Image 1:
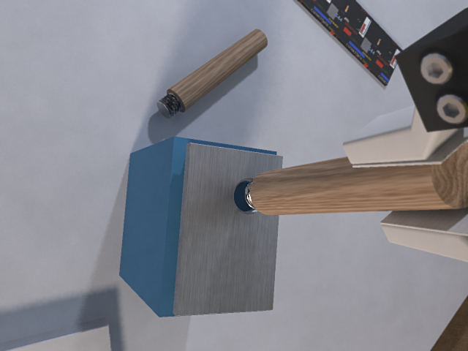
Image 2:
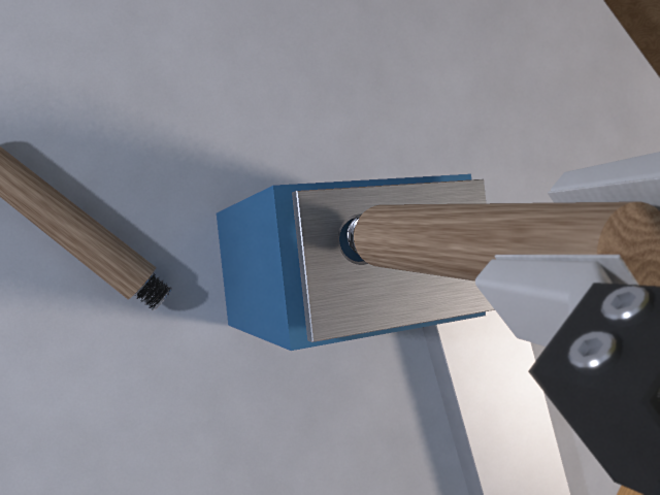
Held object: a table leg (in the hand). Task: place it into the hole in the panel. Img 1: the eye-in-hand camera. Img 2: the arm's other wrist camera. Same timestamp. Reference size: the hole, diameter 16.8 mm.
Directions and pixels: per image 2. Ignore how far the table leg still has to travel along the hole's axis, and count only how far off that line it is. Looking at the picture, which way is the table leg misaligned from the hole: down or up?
Up
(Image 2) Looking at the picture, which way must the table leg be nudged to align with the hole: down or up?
Down
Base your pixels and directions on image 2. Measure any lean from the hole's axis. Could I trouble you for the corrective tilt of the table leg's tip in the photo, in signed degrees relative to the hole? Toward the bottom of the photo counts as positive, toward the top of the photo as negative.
+5°
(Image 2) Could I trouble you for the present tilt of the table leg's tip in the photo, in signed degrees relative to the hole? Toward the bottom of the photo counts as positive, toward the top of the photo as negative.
-5°
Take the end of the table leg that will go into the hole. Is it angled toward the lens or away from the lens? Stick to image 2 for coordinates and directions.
Away from the lens
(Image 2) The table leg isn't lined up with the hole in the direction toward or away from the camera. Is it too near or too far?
Too near
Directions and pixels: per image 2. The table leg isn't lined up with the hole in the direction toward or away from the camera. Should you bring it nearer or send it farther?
Farther
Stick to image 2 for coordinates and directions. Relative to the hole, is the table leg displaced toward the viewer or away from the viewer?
Toward the viewer
